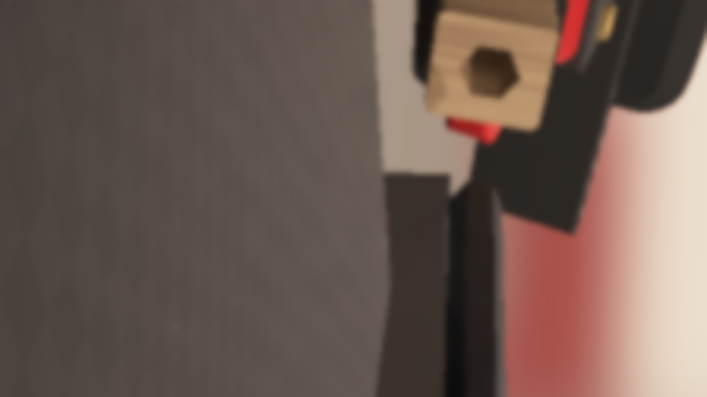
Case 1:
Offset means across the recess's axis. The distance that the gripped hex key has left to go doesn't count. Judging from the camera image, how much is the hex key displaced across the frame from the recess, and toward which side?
2 mm toward the left
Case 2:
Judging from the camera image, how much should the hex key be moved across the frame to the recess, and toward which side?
2 mm toward the right
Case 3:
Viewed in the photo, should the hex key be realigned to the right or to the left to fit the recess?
Right
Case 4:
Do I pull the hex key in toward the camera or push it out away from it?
Pull it in toward the camera, 8 mm.
